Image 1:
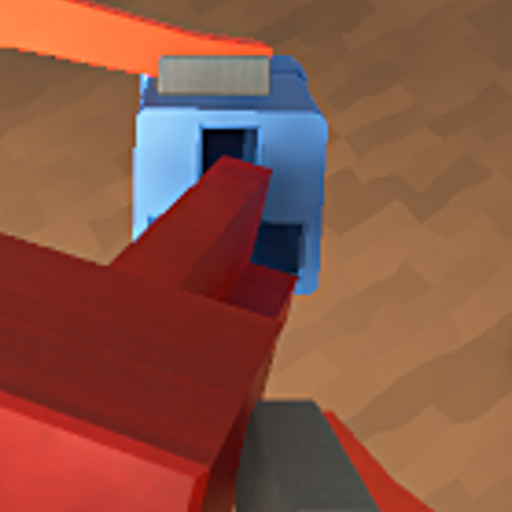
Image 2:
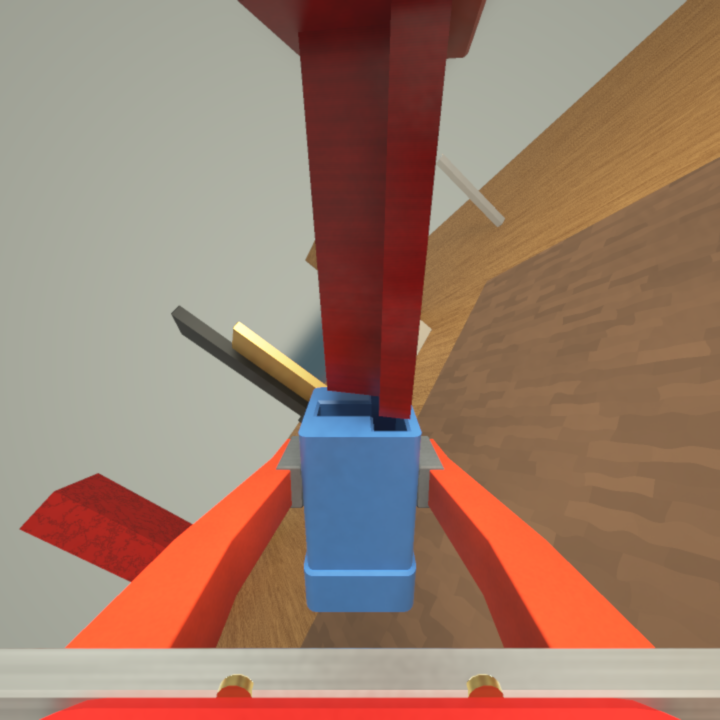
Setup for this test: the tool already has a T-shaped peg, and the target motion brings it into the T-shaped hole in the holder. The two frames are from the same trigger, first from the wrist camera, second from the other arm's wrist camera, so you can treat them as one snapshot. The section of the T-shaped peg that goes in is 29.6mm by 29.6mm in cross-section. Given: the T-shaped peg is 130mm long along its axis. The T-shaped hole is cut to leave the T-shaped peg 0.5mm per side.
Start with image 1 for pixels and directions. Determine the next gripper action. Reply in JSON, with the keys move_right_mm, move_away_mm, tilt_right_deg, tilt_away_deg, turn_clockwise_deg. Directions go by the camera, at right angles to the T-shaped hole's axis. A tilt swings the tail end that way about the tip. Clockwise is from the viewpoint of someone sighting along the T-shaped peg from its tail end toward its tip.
{"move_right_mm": -0.1, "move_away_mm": -3.9, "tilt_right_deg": 13, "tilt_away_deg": 2, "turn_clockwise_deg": -11}
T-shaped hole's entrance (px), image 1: (227, 202)
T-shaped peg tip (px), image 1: (231, 231)
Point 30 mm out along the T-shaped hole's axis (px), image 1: (232, 246)
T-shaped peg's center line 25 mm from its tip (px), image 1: (202, 268)
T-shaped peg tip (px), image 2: (370, 386)
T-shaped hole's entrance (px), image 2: (360, 407)
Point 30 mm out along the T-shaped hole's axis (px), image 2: (360, 327)
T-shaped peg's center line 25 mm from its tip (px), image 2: (371, 323)
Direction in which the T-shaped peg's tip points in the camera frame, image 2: [0.01, 0.85, 0.52]
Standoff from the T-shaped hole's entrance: 8 mm
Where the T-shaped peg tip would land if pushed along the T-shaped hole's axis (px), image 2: (370, 407)
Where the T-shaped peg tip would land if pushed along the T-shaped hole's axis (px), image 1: (230, 220)
